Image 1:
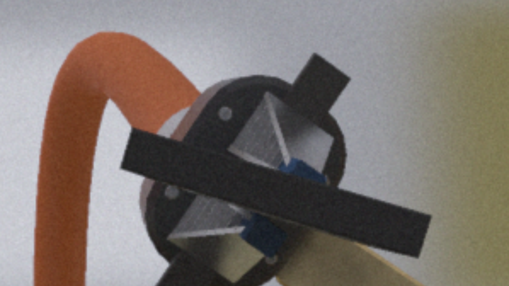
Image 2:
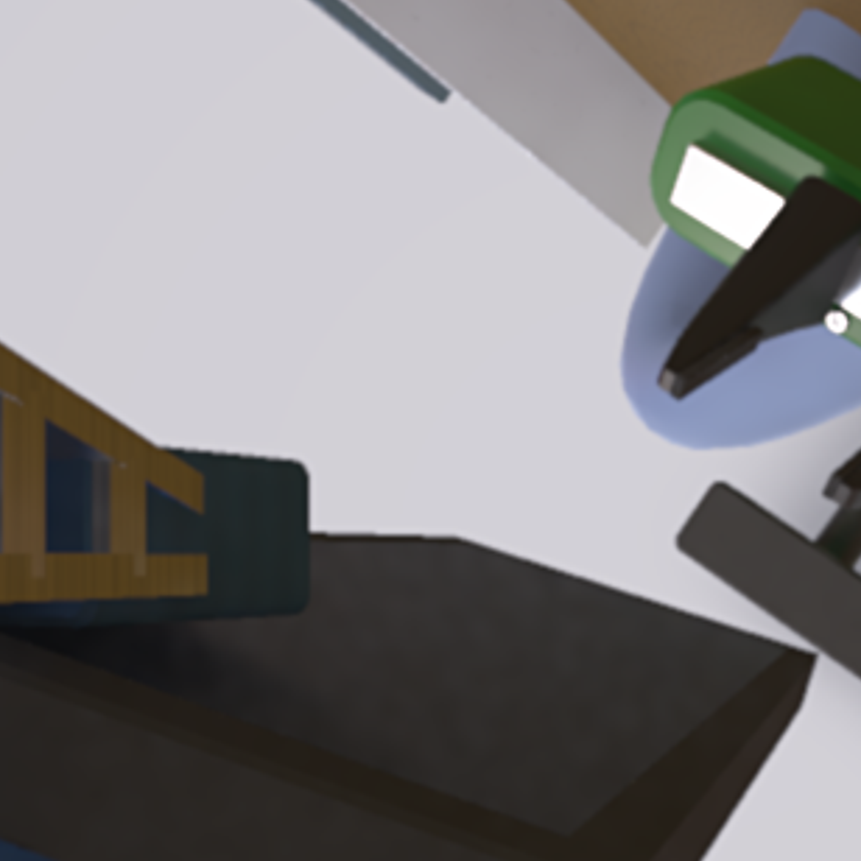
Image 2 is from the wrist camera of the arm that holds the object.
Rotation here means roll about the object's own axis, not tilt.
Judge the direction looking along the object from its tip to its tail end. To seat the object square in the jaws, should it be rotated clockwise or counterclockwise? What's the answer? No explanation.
clockwise
